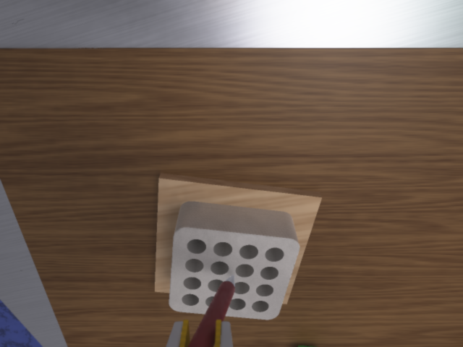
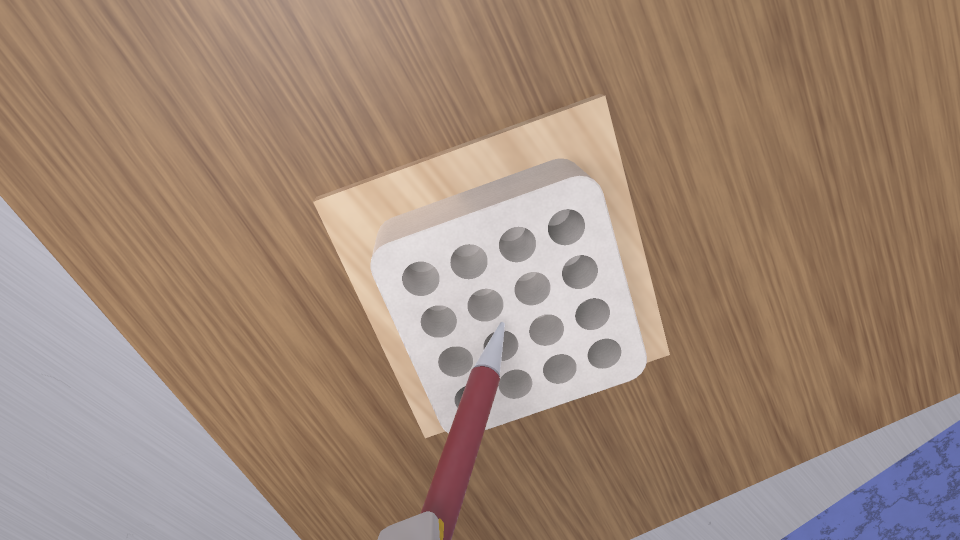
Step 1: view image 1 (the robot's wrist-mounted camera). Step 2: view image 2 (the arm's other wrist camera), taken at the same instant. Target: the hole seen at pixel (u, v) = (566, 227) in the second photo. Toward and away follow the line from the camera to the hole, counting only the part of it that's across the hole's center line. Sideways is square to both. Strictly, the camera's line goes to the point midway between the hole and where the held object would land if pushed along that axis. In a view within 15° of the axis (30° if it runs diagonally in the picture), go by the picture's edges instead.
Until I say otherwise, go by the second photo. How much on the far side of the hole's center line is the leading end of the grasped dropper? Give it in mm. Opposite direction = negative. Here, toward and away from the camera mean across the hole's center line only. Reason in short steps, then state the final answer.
The second photo: leading end at [502, 323], hole at [566, 227]
The first photo: leading end at [232, 276], hole at [260, 306]
Let g be the gap along the axis, d the offset away from the second photo's camera, and s the offset to the right in the second photo
s ≈ -27.4 mm
In the second photo it looks 11.6 mm out along the axis: 0.38 g + 0.9 d + 0.21 s = 11.6
In the first photo it looks -16.8 mm out along the axis: 0.78 g - 0.09 d + 0.61 s = -16.8
Solving: g = 2.0 mm, d = 18.4 mm
Answer: 18.4

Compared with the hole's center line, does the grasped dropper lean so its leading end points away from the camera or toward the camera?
Toward

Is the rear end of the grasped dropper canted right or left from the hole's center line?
Left

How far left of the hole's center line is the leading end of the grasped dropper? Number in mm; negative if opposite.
27.4
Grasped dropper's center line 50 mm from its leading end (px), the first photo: [214, 316]
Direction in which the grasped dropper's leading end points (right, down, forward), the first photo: [0.16, -0.03, 0.99]
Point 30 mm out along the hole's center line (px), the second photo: [595, 267]
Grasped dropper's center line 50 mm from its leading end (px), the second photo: [449, 483]
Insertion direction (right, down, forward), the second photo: [-0.09, -0.37, 0.93]
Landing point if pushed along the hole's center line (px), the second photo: [501, 320]
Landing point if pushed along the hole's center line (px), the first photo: [232, 273]
